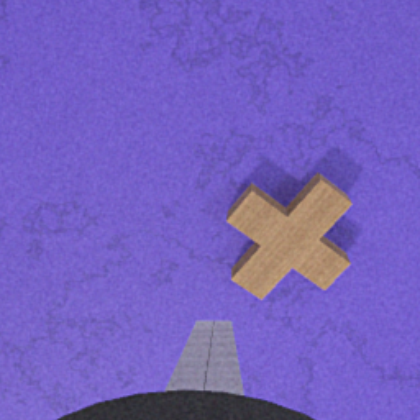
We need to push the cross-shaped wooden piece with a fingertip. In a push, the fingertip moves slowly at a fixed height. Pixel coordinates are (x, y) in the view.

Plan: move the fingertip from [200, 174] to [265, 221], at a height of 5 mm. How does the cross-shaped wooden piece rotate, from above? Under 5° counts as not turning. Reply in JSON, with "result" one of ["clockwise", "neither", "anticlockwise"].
{"result": "neither"}

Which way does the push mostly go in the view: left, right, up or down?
right
